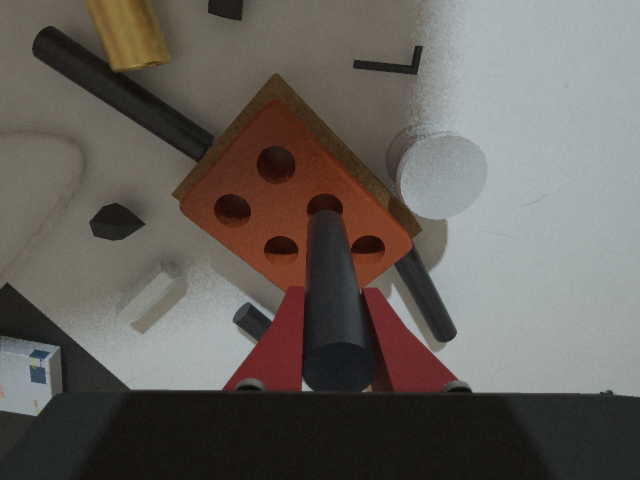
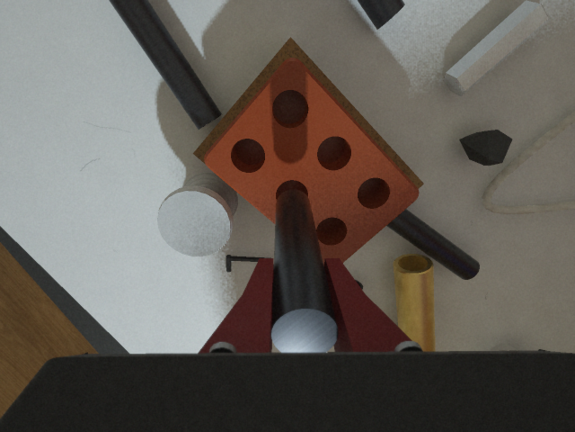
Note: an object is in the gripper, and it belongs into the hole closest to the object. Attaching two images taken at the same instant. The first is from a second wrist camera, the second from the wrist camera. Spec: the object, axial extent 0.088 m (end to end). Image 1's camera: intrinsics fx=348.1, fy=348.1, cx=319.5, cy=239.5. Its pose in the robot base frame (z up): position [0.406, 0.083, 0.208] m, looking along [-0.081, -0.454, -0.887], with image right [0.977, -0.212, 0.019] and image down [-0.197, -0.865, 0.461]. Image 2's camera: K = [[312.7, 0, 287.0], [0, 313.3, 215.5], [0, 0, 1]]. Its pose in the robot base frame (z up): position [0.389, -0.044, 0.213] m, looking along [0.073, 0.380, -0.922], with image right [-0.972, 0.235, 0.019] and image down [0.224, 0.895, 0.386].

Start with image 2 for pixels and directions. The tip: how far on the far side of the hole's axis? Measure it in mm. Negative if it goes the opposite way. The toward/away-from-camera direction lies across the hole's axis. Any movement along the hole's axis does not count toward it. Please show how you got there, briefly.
Image 2: tip at [293, 205], hole at [291, 195]
Image 1: tip at [326, 227], hole at [324, 210]
Let g be the gap along the axis, d the offset away from image 2's camera, and s the offset to the right in image 2
s ≈ 0.1 mm
In image 2 it looks 5.0 mm out along the axis: 0.33 g + 0.94 d = 5.0
In image 1 it looks 7.9 mm out along the axis: 0.39 g - 0.92 d - 0.01 s = 7.9
Solving: g = 17.9 mm, d = -1.0 mm
Answer: -1.0
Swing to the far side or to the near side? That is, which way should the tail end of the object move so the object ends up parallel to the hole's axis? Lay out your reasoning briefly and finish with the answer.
Tip at [293, 205]
50 mm back along its center line: [297, 257]
If it were straight, that would be at [297, 253]
The difference has a component of 4.8 px to the far side
At about 2.34 px/mm, that's 4.8 / 2.34 = 2.1 mm
Its tail end leans asin(2.1 / 50) = 2° that way, so its tip points to the near side
Answer: Near side
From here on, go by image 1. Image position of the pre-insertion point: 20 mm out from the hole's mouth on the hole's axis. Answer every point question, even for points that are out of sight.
[326, 227]
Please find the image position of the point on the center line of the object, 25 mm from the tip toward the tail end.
[328, 252]
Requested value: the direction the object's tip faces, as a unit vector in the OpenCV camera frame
[-0.02, -0.42, 0.91]
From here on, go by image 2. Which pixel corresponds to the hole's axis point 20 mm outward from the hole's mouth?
[293, 208]
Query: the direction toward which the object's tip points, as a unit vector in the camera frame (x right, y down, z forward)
[-0.02, -0.42, 0.91]
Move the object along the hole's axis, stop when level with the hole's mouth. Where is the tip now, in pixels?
[291, 194]
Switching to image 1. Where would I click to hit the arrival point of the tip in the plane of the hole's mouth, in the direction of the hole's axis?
[324, 212]
